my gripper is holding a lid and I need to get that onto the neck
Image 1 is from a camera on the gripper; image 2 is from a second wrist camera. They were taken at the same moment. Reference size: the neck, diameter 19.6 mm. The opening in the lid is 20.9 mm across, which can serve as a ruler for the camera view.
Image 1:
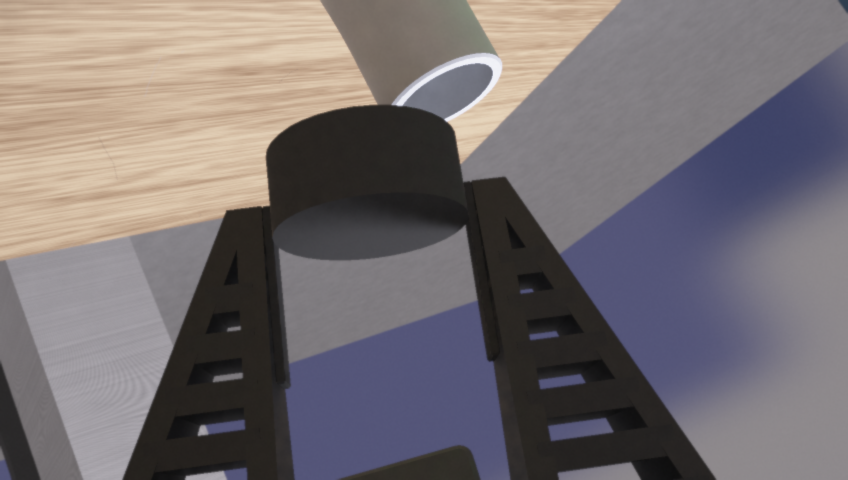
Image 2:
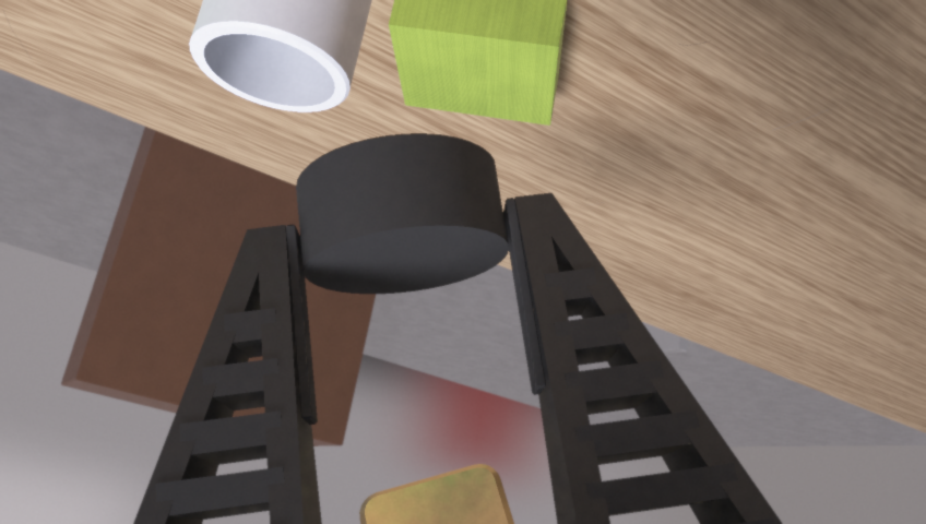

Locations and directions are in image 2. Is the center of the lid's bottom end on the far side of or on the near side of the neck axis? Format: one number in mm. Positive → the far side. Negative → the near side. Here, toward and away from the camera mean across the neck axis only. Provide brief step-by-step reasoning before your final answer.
Image 2: leading end at (396, 178), neck at (269, 72)
Image 1: leading end at (361, 149), neck at (445, 96)
Let g be the gap along the axis, d the offset away from image 2's camera, and s the offset to the right in image 2
s ≈ 18.3 mm
In image 2 it looks 7.8 mm out along the axis: 0.89 g + 0.46 d - 0.04 s = 7.8
In image 1 it looks 0.6 mm out along the axis: 0.92 g - 0.34 d - 0.18 s = 0.6
Solving: g = 6.5 mm, d = 6.0 mm
So: 6.0
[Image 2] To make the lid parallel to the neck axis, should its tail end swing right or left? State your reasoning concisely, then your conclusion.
Leading end at (396, 178)
10 mm back along its center line: (405, 251)
If it were straight, that would be at (380, 250)
The difference has a component of 24.4 px right
At about 7.96 px/mm, that's 24.4 / 7.96 = 3.1 mm
Its tail end leans asin(3.1 / 10) = 18° that way, so its leading end points left
So: left
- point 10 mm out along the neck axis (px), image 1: (475, 151)
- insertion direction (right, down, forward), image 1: [-0.44, -0.86, 0.25]
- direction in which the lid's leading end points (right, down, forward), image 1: [-0.13, -0.95, 0.30]
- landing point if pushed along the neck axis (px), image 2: (406, 133)
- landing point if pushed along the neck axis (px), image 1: (341, 109)
